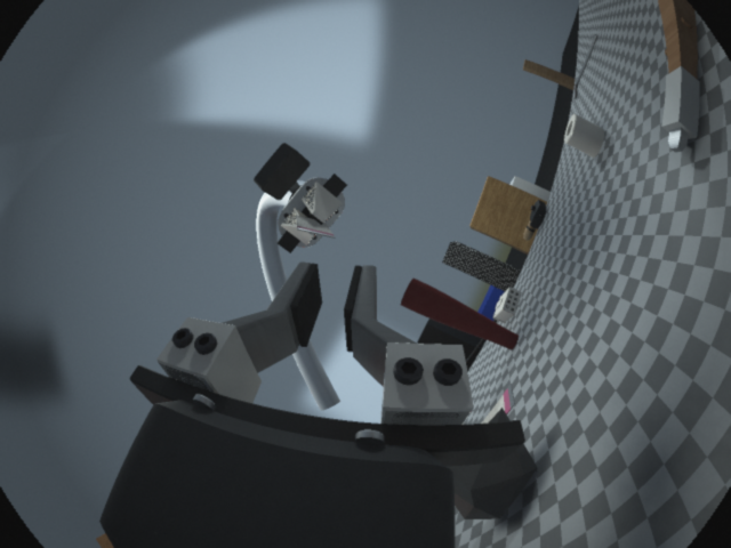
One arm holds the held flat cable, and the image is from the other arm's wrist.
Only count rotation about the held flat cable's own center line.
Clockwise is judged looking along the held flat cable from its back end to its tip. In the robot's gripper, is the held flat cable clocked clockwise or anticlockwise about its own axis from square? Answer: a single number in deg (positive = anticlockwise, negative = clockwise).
-25

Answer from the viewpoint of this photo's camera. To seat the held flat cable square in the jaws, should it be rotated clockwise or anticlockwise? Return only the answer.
Clockwise

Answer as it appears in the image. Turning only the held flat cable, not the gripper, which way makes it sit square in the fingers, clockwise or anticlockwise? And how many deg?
25 deg clockwise

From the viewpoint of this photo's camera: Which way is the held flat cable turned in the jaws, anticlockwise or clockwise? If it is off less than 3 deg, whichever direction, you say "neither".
Anticlockwise
